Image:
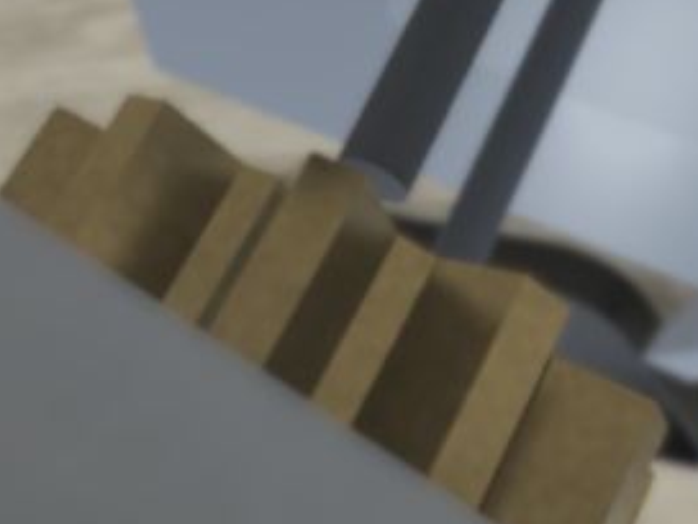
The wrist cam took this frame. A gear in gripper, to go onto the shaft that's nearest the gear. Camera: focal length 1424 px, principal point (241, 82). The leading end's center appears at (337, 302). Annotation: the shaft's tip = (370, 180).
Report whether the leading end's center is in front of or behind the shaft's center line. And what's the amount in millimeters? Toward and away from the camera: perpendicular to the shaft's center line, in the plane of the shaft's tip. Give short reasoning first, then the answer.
Leading end at (337, 302), shaft at (370, 180)
Gap along the axis ≈ 11.6 mm
Pushed straight on, it lands at (403, 167)
Its miss has a component of 26.5 px toward the viewer
Scale that way ≈ 4.91 px/mm
Offset = 26.5 / 4.91 = 5.4 mm
=> 5.4 mm in front
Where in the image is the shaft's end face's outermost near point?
(377, 167)
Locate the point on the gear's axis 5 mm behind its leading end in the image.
(304, 363)
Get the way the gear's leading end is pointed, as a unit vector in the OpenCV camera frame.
[0.49, -0.79, 0.38]
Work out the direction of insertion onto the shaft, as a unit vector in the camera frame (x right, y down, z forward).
[0.45, -0.81, 0.38]
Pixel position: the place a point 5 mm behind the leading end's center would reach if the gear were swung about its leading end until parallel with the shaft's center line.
(306, 364)
